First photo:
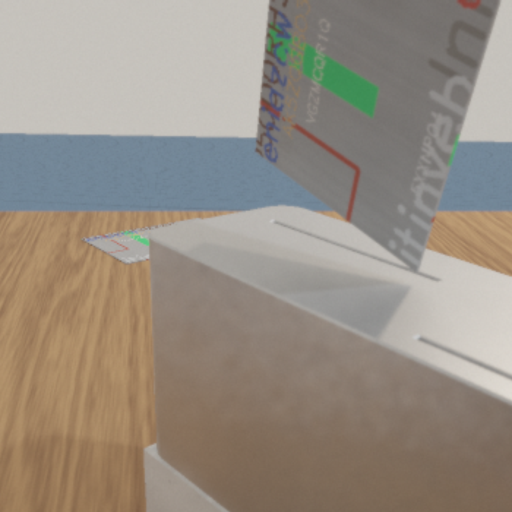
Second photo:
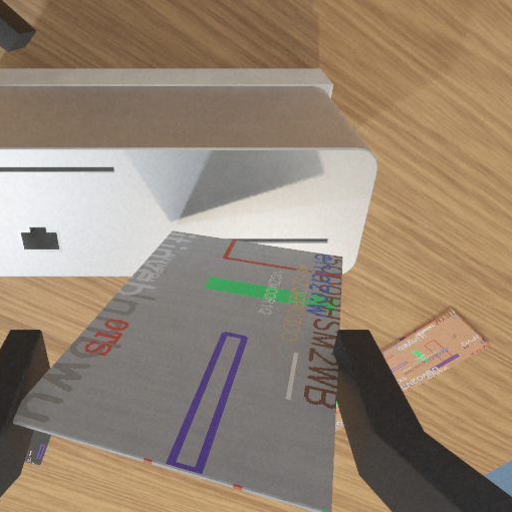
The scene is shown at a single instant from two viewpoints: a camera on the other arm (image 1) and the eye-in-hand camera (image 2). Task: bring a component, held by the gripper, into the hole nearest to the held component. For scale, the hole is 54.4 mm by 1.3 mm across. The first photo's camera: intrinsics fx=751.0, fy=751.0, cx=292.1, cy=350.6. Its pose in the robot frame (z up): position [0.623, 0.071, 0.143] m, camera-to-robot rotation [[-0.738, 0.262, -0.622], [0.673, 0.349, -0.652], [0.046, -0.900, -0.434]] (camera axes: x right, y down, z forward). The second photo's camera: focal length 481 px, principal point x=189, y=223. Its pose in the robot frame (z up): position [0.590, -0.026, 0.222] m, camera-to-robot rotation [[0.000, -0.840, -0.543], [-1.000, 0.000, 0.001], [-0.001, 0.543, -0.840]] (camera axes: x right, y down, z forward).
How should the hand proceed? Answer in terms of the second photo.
Tilt the component's back end 15° right and 14° farther from the camera, pivoting on its tip. Move the component 2 mm left and 6 mm farther from the camera. Then slide it straight in.
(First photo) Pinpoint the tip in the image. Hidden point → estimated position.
x=330, y=207
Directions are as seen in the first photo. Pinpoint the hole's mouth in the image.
x=347, y=247
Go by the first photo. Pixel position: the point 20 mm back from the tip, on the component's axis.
x=345, y=128
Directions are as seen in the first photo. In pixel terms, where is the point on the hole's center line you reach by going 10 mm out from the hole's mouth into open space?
x=350, y=206
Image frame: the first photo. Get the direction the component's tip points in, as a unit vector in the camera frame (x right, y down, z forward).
[-0.12, 0.69, 0.71]
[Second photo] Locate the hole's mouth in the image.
x=247, y=241
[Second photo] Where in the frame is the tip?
x=253, y=244
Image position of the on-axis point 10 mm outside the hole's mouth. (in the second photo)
x=250, y=258
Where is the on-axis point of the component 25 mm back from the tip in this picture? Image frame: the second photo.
x=236, y=281
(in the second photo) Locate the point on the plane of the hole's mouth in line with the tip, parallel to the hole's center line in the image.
x=250, y=225
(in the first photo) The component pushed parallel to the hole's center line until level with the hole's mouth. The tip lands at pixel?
x=327, y=251
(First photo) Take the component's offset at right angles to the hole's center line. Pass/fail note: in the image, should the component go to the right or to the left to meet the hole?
To the right
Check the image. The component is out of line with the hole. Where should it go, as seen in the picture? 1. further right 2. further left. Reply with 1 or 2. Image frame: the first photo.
1
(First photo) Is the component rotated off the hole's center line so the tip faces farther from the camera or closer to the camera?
farther
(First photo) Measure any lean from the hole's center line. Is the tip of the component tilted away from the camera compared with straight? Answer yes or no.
yes
